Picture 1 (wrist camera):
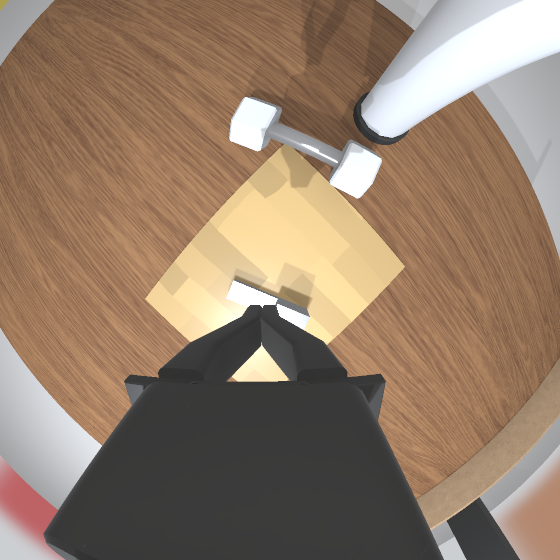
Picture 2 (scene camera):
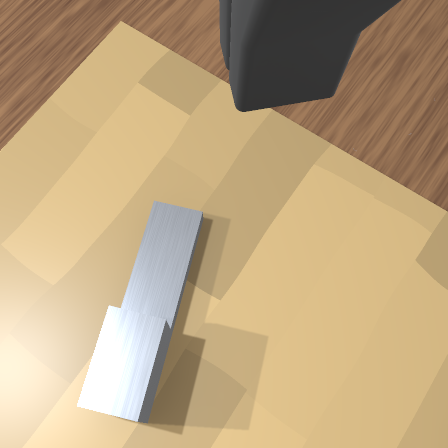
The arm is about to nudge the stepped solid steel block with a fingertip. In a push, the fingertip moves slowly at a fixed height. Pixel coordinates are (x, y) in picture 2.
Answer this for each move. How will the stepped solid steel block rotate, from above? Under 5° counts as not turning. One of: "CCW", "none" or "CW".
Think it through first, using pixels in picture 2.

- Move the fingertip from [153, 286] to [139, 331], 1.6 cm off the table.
Center of mass: [140, 332]
The line of the push goes through the center of mass.
That leaves almost no lever to turn it.
Answer: none
